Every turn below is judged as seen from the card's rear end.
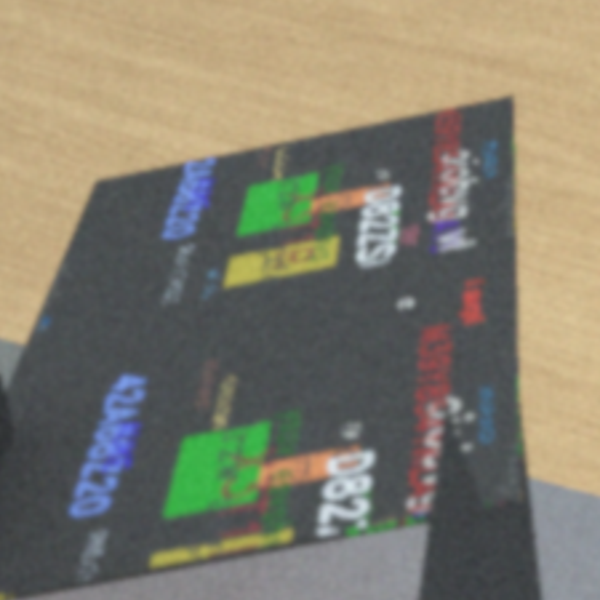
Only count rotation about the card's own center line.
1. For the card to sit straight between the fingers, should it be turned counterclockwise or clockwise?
clockwise
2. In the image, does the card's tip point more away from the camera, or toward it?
away
